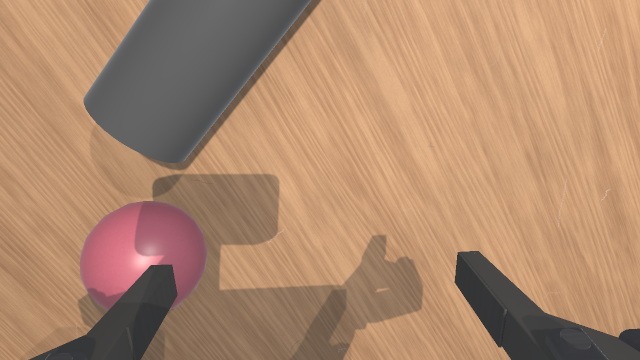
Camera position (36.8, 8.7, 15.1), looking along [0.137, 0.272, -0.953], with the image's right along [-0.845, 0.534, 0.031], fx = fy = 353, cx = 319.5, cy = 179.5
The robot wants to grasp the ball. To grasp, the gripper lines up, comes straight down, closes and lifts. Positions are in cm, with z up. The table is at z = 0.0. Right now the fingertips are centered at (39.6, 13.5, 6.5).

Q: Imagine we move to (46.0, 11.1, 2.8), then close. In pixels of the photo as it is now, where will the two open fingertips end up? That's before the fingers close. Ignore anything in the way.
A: (39, 260) and (245, 251)

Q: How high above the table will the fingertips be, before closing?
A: 2.8 cm

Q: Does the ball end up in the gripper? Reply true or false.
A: true

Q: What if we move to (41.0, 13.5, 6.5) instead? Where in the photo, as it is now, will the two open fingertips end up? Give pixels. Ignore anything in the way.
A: (137, 302) and (413, 290)

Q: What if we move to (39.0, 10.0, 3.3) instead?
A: (157, 143) and (391, 134)
